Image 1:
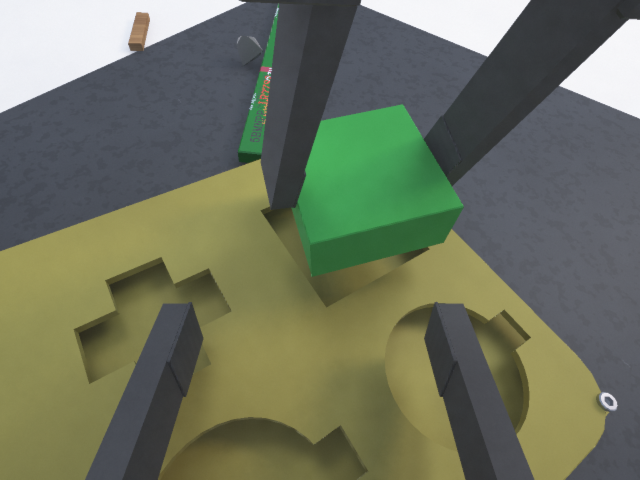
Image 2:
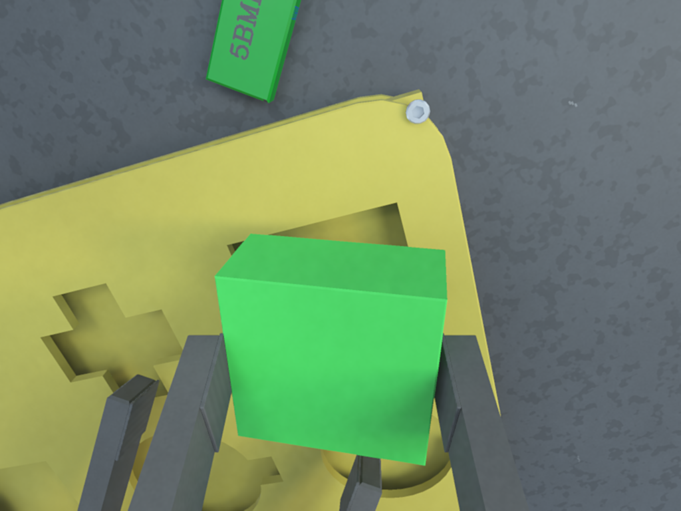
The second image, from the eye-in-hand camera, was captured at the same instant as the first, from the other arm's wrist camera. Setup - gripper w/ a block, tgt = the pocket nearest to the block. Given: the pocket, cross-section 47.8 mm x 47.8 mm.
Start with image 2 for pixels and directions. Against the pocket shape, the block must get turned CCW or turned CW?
CCW
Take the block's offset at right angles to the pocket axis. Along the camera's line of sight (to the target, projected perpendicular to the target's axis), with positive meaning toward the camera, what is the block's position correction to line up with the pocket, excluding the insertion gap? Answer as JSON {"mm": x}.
{"mm": -1.5}
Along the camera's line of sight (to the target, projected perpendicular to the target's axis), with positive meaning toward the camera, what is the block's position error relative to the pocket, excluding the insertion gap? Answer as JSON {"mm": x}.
{"mm": 1.5}
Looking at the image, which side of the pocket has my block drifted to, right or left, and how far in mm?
Right, 3.4 mm
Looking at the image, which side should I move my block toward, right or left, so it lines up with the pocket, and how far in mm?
Left, 3.4 mm
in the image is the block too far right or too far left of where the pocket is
too far right
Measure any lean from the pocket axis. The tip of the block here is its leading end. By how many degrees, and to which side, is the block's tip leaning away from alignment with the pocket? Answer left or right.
6 degrees, right
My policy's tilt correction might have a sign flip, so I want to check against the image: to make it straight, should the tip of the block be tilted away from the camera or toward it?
The tip should be tilted away from the camera.
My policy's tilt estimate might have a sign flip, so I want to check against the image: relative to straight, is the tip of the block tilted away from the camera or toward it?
The tip is tilted toward the camera.
